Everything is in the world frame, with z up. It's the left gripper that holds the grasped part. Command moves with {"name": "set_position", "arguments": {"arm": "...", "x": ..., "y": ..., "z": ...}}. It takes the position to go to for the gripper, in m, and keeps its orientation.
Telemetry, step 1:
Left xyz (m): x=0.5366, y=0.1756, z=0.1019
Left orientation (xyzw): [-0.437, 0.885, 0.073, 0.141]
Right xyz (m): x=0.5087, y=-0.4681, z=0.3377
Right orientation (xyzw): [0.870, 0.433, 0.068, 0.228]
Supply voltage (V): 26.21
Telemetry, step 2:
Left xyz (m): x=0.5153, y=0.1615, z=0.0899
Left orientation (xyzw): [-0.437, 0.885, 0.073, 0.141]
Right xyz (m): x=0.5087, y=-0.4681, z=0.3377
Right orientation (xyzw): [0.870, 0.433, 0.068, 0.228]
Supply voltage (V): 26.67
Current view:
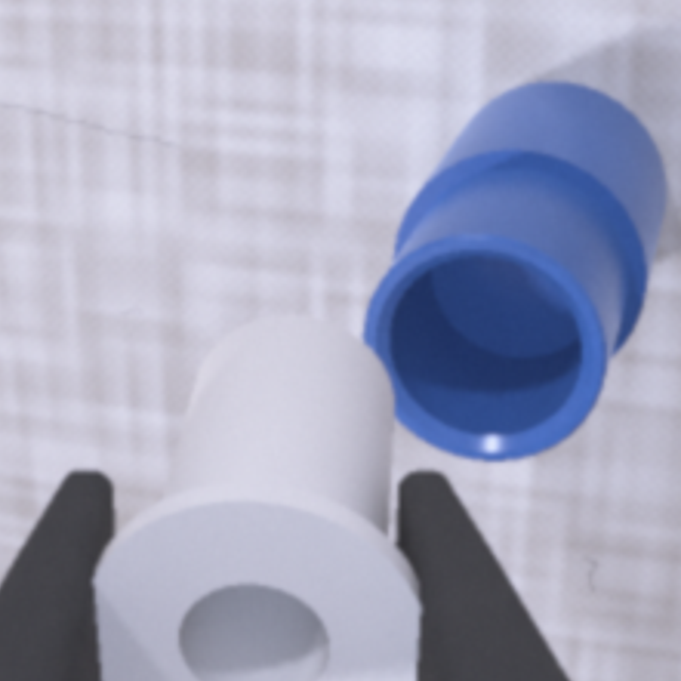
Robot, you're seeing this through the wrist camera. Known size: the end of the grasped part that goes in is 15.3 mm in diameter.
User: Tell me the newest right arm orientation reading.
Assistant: [0.870, 0.433, 0.068, 0.228]
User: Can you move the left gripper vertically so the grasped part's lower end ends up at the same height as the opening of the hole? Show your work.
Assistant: Now at x=0.5153, y=0.1615, z=0.0899
Move by x=0.0000, y=0.0000, z=-0.0323
x: 0.5153 + 0.0000 = 0.5153
y: 0.1615 + 0.0000 = 0.1615
z: 0.0899 - 0.0323 = 0.0576
Final answer: {"name": "set_position", "arguments": {"arm": "left", "x": 0.5153, "y": 0.1615, "z": 0.0576}}
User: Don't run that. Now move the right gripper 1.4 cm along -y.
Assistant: {"name": "set_position", "arguments": {"arm": "right", "x": 0.5087, "y": -0.4821, "z": 0.3377}}
